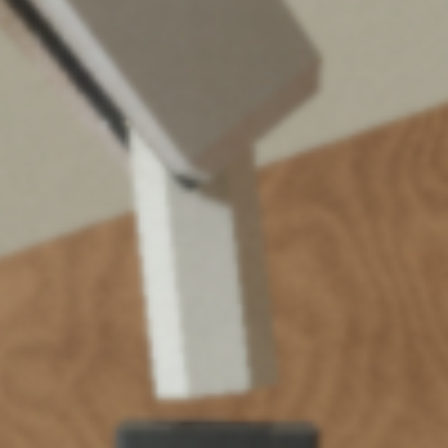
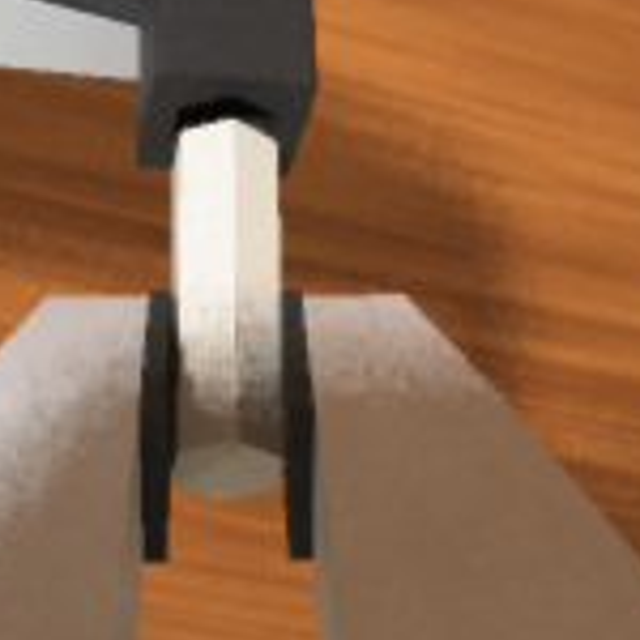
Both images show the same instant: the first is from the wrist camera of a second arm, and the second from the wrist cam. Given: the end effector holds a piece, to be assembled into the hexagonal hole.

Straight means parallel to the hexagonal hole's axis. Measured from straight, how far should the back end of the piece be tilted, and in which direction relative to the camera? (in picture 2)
7°, away from the camera
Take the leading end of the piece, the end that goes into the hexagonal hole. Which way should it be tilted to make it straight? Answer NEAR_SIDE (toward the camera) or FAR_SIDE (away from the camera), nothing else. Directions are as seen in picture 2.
NEAR_SIDE
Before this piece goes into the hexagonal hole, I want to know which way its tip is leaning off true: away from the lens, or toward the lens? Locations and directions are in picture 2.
Away from the lens
